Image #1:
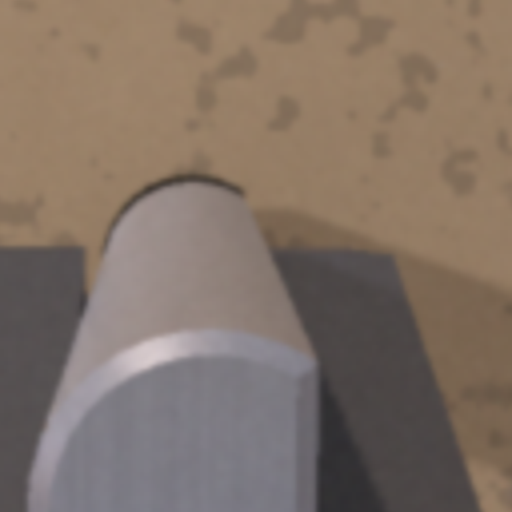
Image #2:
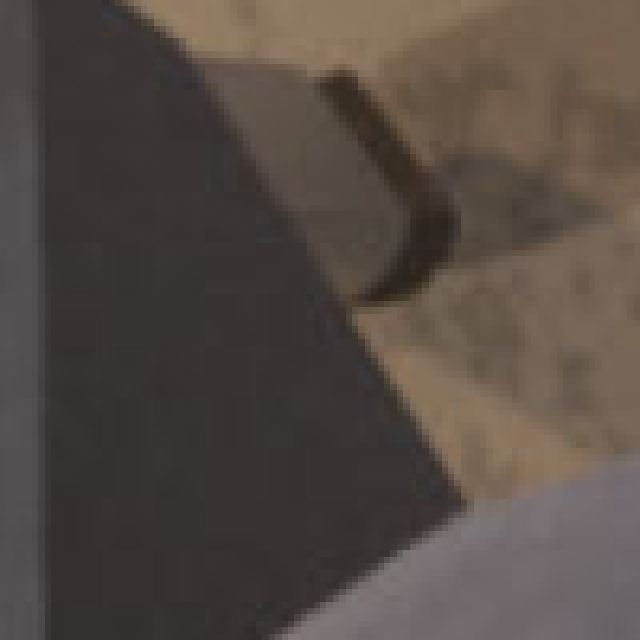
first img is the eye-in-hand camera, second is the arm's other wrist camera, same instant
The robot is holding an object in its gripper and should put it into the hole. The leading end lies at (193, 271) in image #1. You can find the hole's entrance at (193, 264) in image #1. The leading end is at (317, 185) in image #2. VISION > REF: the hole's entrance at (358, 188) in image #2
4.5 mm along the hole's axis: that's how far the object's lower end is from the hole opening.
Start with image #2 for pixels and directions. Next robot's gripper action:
It's lined up and straight, so push it straight in.
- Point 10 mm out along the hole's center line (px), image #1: (194, 279)
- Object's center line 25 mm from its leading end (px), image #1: (196, 315)
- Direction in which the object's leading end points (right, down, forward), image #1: [-0.02, -0.12, 0.99]
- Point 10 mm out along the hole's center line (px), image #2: (264, 181)
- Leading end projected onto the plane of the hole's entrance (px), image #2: (358, 188)
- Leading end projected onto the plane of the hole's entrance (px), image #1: (193, 264)
